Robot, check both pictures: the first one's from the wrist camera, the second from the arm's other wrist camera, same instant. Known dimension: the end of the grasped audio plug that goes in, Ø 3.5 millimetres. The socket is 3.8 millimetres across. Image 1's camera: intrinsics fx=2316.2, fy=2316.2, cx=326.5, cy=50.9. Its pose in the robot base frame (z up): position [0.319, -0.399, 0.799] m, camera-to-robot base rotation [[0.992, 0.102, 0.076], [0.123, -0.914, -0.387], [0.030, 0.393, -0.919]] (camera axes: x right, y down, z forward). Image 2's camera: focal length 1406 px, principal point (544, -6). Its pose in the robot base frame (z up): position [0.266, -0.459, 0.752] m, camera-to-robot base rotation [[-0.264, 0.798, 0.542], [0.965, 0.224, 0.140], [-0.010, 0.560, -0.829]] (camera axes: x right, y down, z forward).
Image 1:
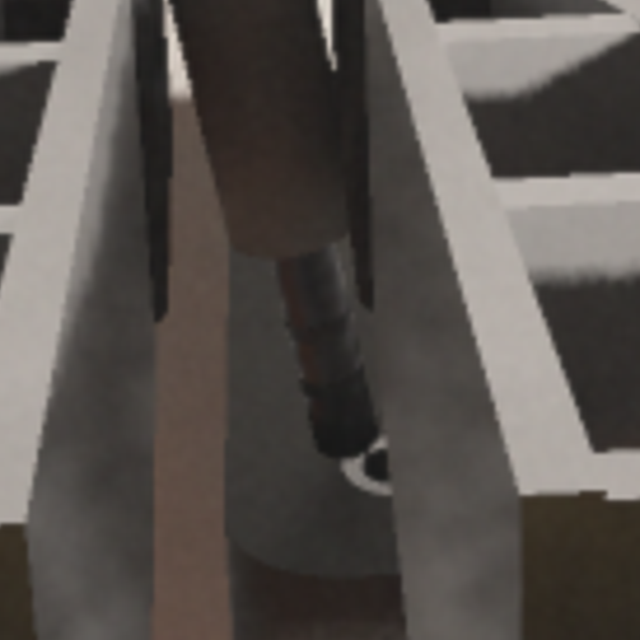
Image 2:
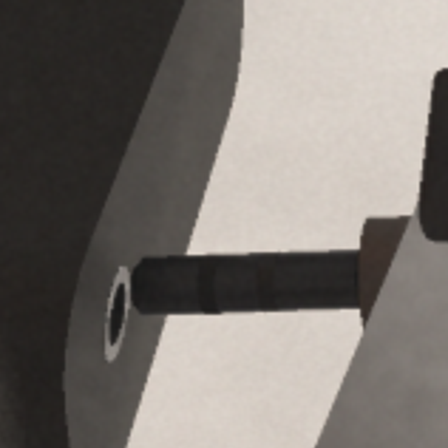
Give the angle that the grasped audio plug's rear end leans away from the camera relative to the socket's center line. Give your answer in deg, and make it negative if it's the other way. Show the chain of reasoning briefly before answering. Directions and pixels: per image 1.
If it were straight, the grasped audio plug would be seen about 57° from end-on
It's seen about 57° from end-on
Its rear end leans 57 - 57 = 0°
Answer: 0
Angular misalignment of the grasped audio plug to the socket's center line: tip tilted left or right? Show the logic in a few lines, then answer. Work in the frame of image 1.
Tip at (349, 447)
20 mm back along its center line: (271, 120)
If it were straight, that would be at (337, 112)
The difference has a component of 66.2 px left
At about 19.66 px/mm, that's 66.2 / 19.66 = 3.4 mm
Its rear end leans asin(3.4 / 20) = 10° that way, so its tip points right
Answer: Right
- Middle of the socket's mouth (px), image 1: (395, 466)
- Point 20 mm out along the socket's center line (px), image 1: (387, 134)
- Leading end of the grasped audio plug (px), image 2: (136, 286)
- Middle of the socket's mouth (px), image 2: (116, 313)
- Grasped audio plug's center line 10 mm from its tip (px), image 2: (302, 280)
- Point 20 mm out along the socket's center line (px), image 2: (445, 341)
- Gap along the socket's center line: 1.3 mm
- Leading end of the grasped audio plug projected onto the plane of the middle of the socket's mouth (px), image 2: (114, 284)
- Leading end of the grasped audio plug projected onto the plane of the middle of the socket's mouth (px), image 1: (350, 468)
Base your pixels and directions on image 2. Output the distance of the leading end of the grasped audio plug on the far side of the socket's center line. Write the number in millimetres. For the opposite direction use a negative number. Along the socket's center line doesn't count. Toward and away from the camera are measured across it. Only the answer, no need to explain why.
-1.9
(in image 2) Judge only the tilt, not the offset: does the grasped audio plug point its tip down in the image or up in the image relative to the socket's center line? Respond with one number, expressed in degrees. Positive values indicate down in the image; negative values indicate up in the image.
6
